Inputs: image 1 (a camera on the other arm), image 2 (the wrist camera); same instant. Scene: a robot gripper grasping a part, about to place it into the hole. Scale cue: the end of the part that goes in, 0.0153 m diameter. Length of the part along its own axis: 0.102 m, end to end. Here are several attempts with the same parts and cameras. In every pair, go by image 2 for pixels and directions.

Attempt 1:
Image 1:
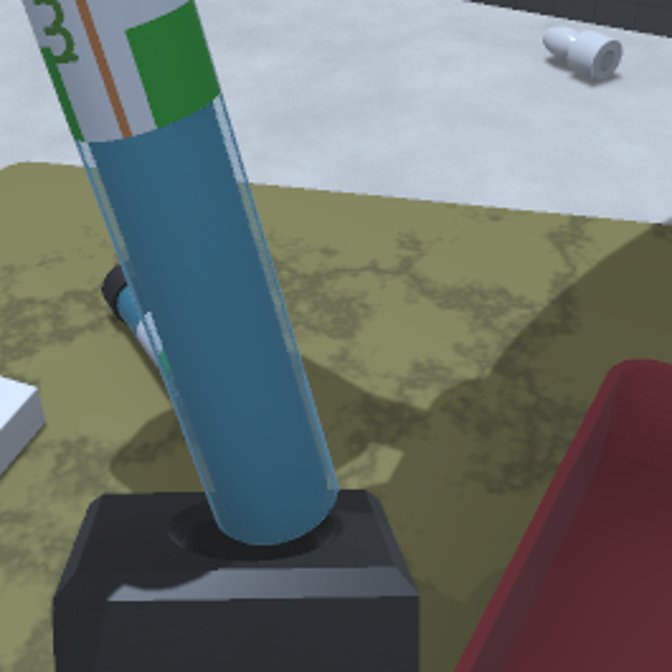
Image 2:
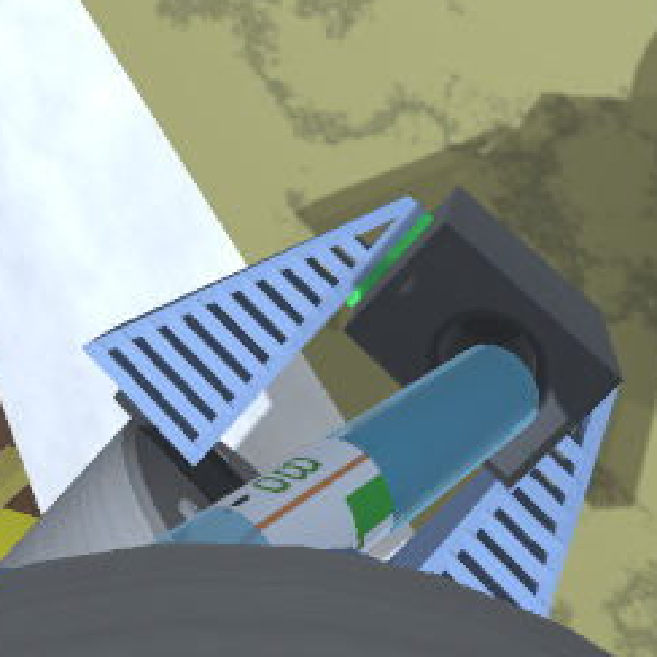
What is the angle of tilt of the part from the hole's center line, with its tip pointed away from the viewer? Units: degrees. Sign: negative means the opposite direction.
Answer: -4.9

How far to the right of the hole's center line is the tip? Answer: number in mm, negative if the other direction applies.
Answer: 2.1

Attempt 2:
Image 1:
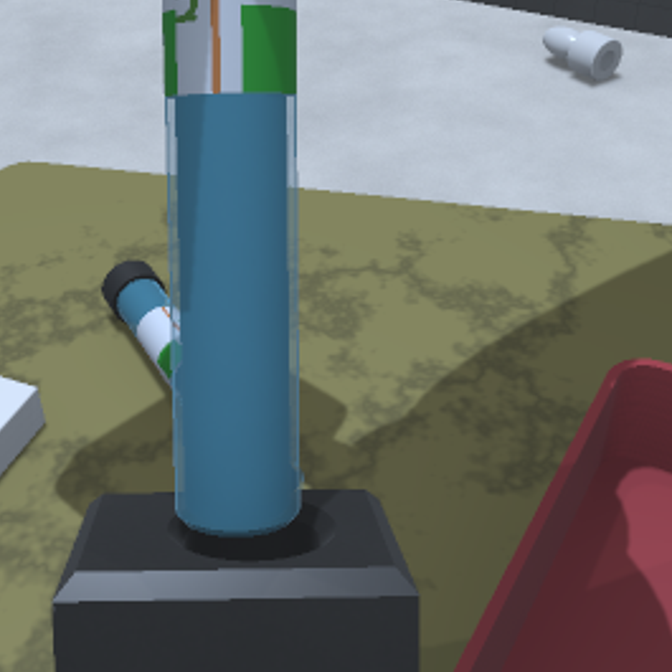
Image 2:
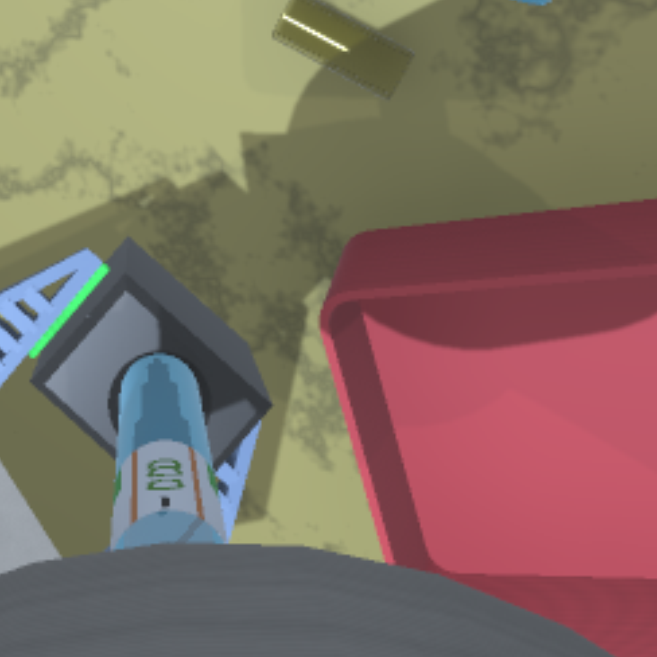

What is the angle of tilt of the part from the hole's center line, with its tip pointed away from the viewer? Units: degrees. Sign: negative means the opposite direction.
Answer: 0.0

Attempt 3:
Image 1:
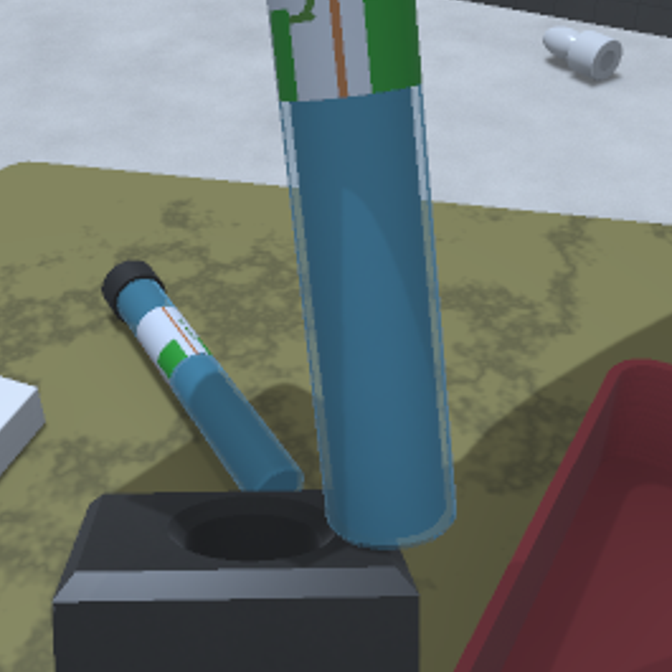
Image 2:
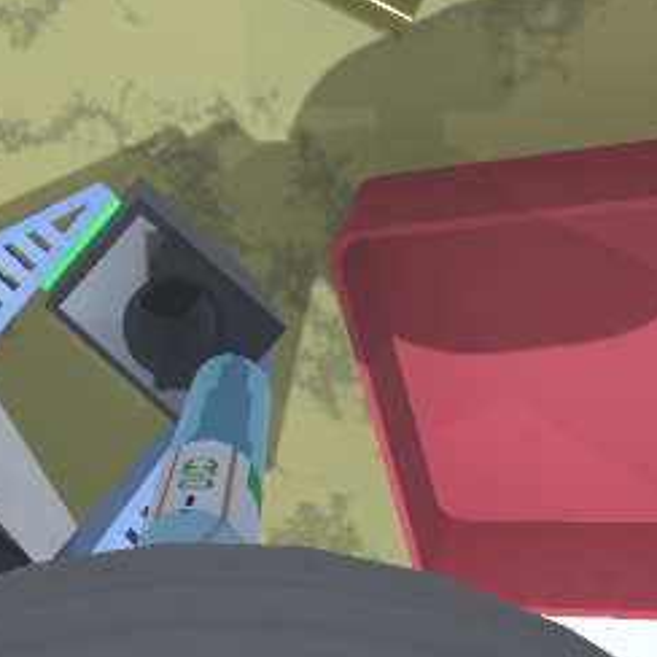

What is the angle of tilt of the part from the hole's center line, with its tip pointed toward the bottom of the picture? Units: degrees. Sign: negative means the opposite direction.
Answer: -0.1

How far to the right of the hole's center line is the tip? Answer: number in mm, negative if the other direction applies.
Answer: 11.2

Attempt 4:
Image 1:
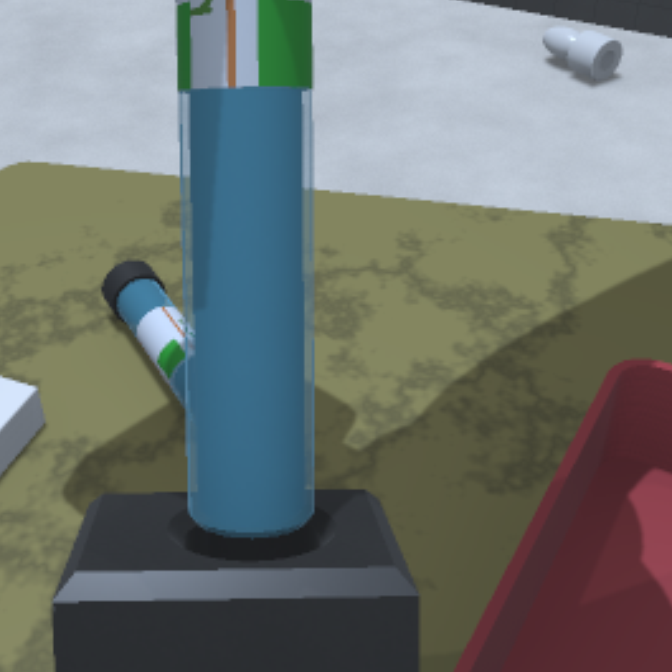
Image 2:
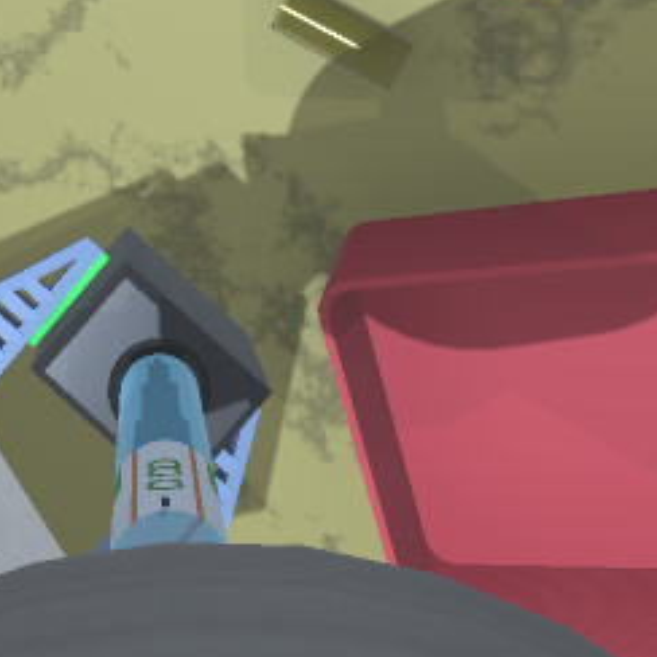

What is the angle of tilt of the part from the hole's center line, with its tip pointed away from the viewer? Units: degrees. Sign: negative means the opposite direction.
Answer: 0.0

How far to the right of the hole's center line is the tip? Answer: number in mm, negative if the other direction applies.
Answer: 0.0

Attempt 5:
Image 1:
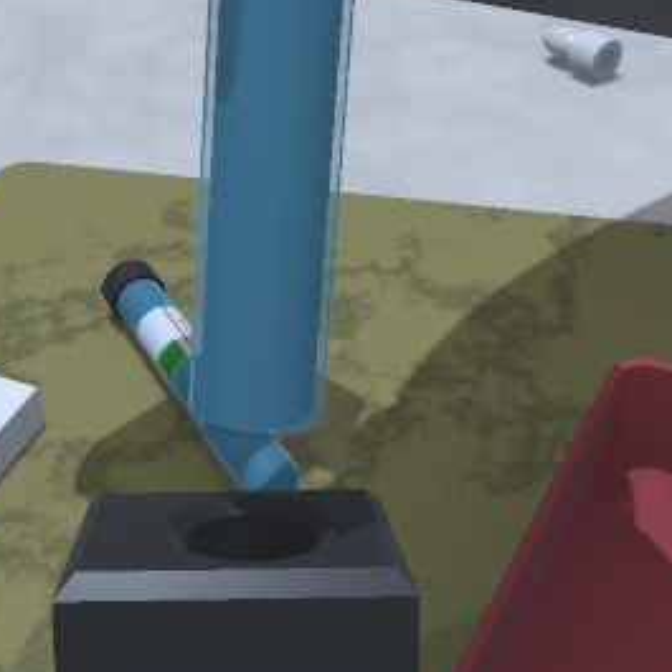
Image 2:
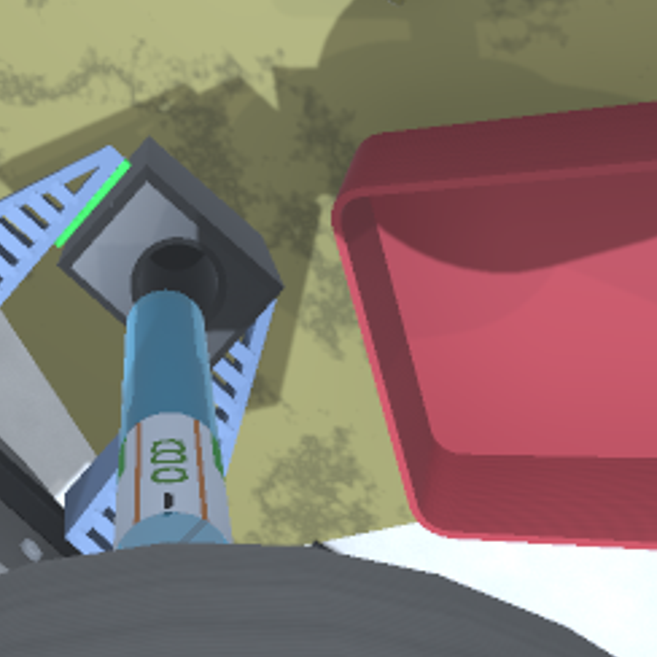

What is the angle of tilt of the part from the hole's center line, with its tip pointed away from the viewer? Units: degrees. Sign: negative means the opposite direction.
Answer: -5.5

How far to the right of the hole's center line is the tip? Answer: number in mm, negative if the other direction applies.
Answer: -3.0

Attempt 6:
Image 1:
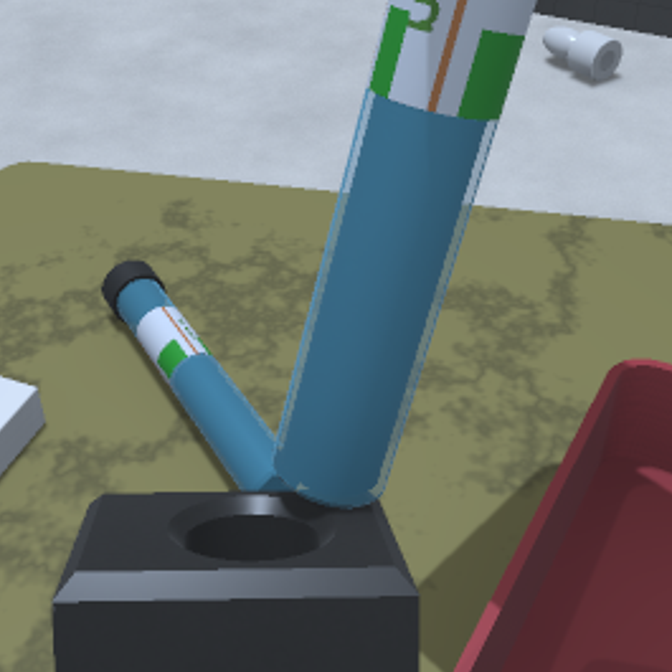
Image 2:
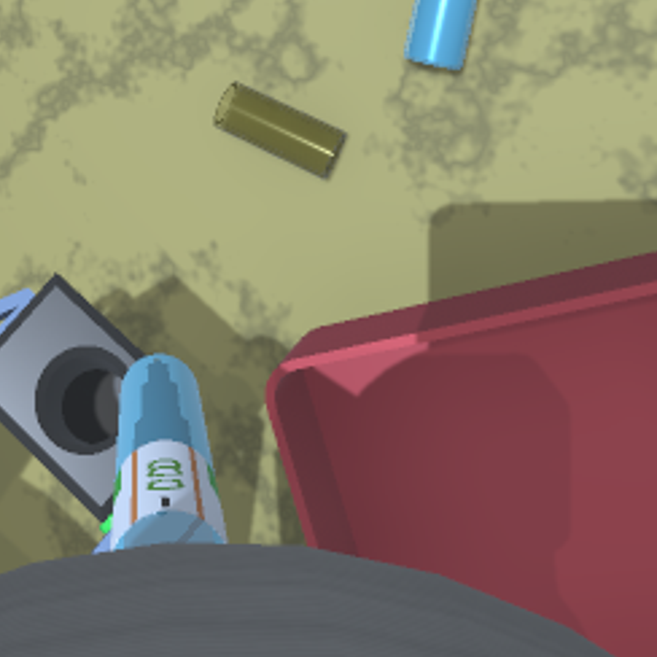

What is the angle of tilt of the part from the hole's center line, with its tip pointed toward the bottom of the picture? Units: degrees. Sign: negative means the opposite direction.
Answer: -18.5

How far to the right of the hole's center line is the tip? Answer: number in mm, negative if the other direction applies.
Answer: 14.6
